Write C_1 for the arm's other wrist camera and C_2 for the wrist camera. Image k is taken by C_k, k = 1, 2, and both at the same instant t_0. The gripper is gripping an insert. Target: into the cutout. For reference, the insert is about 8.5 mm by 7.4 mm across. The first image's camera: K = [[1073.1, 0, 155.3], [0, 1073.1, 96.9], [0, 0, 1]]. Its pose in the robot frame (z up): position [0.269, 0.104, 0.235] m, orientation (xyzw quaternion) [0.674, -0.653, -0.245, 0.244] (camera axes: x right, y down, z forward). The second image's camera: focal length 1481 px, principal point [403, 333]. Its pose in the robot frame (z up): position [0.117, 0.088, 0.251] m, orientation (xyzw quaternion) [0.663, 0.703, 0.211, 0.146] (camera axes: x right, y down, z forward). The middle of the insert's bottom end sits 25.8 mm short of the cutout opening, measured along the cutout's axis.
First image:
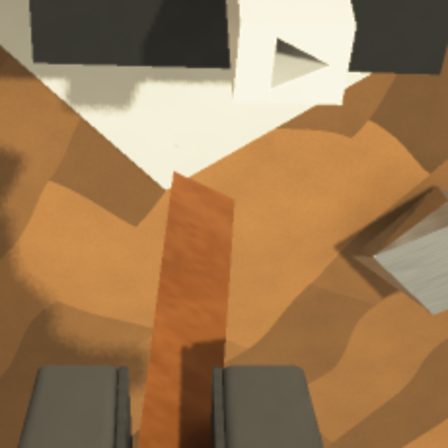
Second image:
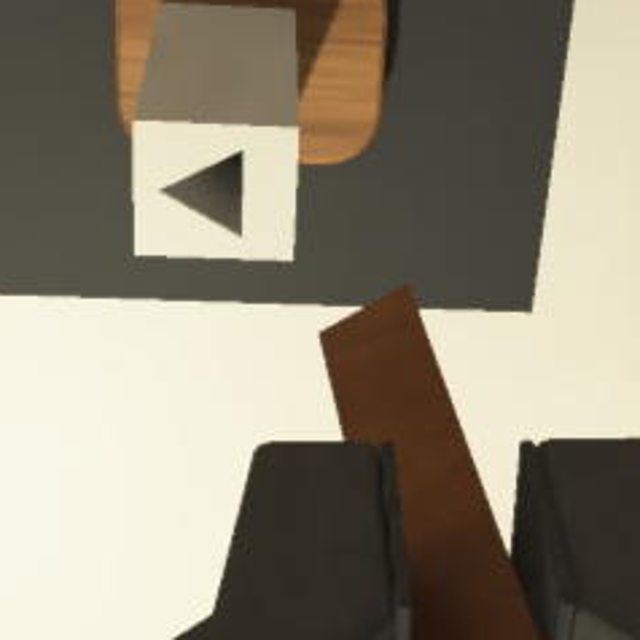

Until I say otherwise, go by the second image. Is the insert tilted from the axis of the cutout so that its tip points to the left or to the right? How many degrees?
left, 5.2°

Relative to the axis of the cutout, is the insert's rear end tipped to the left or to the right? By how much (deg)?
right, 5.2°

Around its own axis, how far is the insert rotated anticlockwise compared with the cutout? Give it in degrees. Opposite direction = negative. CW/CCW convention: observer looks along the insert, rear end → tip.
2.4

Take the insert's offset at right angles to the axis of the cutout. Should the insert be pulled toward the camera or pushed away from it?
pulled

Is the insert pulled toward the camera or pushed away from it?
pushed
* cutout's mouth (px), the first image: [292, 65]
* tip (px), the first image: [194, 195]
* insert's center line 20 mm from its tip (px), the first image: [179, 329]
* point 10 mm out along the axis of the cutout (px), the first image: [299, 112]
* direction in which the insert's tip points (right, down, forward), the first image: [0.10, -0.65, 0.76]
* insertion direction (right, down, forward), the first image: [0.01, -0.65, 0.76]
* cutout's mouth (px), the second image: [215, 192]
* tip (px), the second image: [376, 327]
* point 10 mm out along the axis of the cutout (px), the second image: [211, 237]
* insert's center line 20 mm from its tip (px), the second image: [418, 463]
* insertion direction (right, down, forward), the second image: [-0.07, -0.49, 0.87]
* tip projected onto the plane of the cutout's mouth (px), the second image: [361, 198]
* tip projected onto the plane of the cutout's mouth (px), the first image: [191, 61]

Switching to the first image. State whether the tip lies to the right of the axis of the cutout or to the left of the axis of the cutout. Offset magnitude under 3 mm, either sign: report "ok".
left

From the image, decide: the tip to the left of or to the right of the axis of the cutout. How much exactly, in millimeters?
left, 14.0 mm
